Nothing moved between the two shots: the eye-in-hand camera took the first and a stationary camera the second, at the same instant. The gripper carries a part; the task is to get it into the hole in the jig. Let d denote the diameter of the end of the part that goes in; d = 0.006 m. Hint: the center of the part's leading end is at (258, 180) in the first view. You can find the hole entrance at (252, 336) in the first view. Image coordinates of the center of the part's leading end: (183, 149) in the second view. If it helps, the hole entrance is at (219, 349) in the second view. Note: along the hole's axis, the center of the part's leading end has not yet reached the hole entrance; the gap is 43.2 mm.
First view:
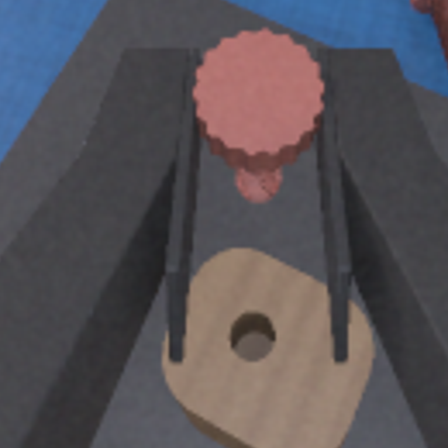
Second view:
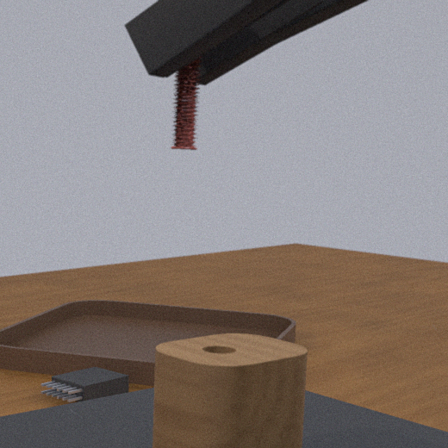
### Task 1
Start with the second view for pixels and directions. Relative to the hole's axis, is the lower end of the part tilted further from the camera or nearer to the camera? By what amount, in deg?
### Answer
1 degree nearer
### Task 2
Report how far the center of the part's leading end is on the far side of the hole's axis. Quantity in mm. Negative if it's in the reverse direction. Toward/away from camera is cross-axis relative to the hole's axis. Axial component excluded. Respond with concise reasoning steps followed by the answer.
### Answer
Lower end at (183, 149), hole at (219, 349)
Gap along the axis ≈ 43.2 mm
Pushed straight in, it lands at (177, 342)
Its miss has a component of 5.6 px further from the camera
Scale that way ≈ 0.98 px/mm
Offset = 5.6 / 0.98 = 5.7 mm
Final answer: 5.7
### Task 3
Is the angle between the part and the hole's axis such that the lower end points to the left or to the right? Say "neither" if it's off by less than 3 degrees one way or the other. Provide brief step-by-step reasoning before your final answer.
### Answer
Lower end at (183, 149)
10 mm back along its center line: (186, 102)
If it were straight, that would be at (185, 102)
The difference has a component of 0.6 px to the right
At about 4.62 px/mm, that's 0.6 / 4.62 = 0.1 mm
Its upper end leans asin(0.1 / 10) = 1° that way, so its lower end points to the left
Final answer: neither
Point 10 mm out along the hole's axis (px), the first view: (250, 322)
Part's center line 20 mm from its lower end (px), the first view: (258, 125)
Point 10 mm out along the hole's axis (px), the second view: (221, 305)
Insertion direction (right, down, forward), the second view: [-0.03, 0.98, 0.18]
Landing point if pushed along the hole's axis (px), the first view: (264, 265)
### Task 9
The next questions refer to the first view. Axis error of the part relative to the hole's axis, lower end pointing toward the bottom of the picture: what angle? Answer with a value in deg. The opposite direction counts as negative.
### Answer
0
